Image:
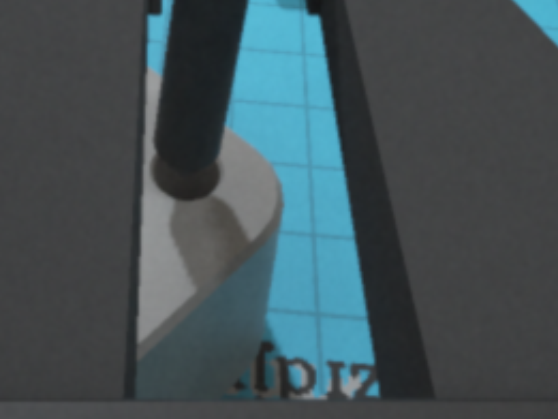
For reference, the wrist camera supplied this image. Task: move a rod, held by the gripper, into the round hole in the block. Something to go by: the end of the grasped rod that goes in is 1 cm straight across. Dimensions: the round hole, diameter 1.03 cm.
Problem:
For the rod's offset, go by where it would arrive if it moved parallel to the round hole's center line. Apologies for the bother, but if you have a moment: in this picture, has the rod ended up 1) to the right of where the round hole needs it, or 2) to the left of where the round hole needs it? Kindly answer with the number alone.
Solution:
2

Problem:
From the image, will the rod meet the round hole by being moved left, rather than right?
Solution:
No

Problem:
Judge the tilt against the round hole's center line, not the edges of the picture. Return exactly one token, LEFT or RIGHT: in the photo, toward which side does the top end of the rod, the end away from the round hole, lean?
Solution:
RIGHT

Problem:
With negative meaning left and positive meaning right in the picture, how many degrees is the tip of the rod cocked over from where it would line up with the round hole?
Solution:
-3°

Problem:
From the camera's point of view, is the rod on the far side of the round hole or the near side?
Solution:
The near side
